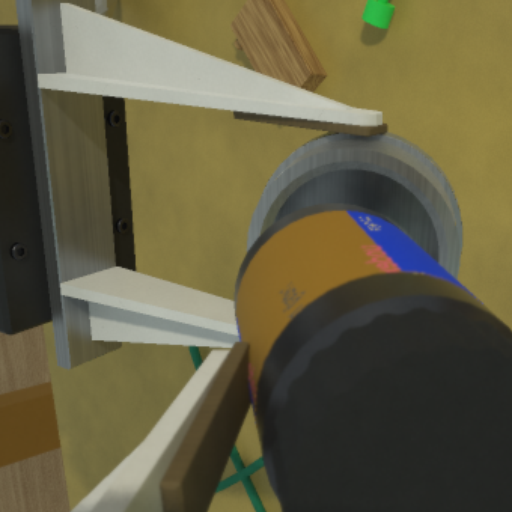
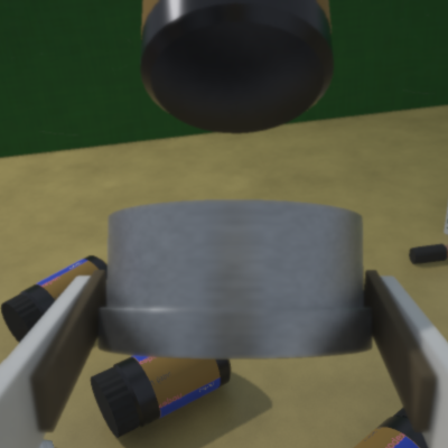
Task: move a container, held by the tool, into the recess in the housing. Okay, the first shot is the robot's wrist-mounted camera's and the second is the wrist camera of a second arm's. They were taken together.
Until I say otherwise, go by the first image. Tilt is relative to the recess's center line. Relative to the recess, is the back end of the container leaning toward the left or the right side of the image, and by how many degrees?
Toward the right side, 15 degrees
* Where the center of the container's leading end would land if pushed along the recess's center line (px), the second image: (237, 220)
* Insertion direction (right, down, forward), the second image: [0.00, 1.00, -0.06]
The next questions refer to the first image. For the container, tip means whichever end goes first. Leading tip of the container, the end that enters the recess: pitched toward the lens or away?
Away
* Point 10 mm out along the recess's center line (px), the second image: (235, 171)
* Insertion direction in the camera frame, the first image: [0.05, -0.38, 0.92]
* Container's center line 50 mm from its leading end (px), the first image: (394, 410)
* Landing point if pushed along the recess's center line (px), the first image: (342, 258)
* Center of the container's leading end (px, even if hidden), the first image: (330, 296)
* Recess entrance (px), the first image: (352, 257)
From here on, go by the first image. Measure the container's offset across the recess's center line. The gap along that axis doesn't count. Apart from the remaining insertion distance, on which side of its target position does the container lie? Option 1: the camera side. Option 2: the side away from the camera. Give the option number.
2
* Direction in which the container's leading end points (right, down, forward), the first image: [-0.24, -0.37, 0.90]
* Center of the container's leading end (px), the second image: (237, 85)
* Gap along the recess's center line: 26.3 mm
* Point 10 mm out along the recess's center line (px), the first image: (349, 270)
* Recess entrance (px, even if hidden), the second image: (235, 221)
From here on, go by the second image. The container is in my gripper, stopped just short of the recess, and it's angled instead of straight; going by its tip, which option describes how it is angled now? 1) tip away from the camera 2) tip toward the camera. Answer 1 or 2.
2
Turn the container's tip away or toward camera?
away
